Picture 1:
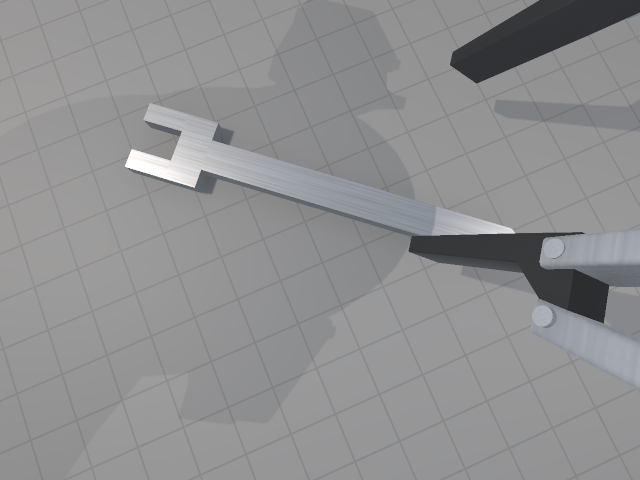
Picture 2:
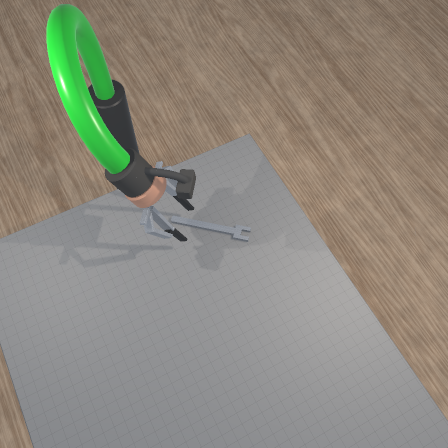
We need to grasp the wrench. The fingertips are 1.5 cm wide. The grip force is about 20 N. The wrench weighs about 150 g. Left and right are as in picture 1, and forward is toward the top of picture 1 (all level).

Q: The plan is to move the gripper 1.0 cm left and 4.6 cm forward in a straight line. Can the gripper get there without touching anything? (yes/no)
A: yes
